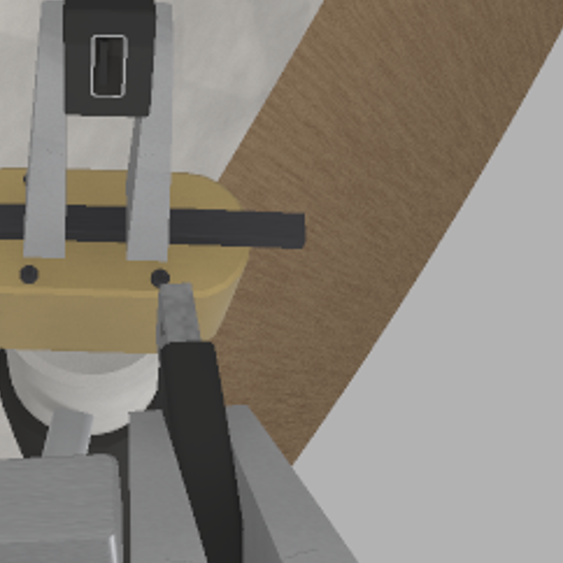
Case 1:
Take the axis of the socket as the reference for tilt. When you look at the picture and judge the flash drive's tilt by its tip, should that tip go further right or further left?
The tip should go further right.
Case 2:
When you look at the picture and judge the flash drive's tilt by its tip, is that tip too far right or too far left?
The tip is too far left.
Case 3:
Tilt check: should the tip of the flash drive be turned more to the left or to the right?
right
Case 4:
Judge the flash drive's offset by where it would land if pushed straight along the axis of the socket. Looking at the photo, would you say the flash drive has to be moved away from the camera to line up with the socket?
No
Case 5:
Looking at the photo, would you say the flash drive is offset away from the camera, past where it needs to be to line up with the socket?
Yes
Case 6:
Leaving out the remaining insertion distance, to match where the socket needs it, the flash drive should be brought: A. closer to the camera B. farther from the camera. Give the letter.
A
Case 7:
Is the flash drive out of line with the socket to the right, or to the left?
right
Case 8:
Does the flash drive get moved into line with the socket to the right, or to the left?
left
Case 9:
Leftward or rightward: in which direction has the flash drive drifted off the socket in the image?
Rightward
